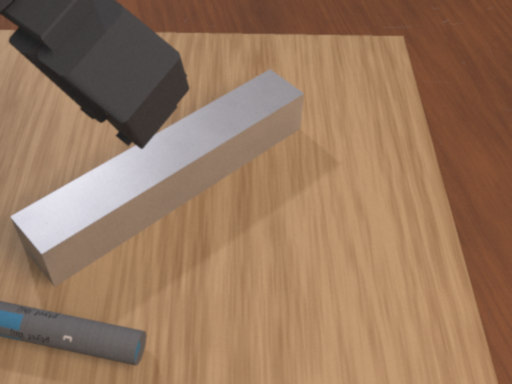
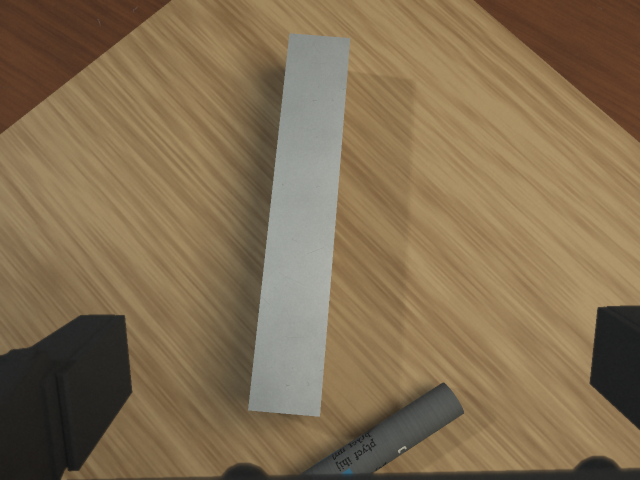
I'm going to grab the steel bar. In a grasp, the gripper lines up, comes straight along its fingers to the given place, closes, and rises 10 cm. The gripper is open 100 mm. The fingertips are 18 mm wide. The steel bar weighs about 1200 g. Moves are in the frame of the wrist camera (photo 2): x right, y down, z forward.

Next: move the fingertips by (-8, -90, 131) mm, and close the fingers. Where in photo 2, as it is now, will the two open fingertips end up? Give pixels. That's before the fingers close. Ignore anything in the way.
(215, 99) and (429, 96)

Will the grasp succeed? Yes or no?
No

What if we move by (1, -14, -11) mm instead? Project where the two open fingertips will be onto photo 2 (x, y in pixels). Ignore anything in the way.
(115, 291) and (628, 283)

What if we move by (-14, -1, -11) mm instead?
(39, 360) and (552, 351)
